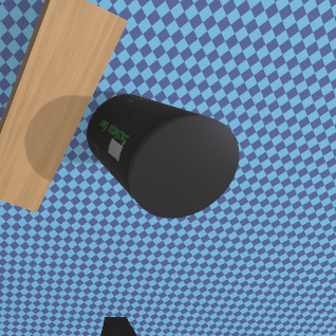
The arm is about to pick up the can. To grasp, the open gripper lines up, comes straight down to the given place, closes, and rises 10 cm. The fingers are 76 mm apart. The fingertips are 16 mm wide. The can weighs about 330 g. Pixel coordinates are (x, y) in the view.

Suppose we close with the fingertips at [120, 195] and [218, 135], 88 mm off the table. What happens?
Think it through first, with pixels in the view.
Way in: clear.
The fingers overlap it by 34 mm from their tips.
Width at the pads: 65 mm
Once gripped, the pads press on it about 5° from head-on.
Weight: about 330 g
Center of mass: [145, 146], 10 mm horizontally from the middle of where it's gripped
The pads can hold that.
Answer: It's held firmly, and lifts cleanly.
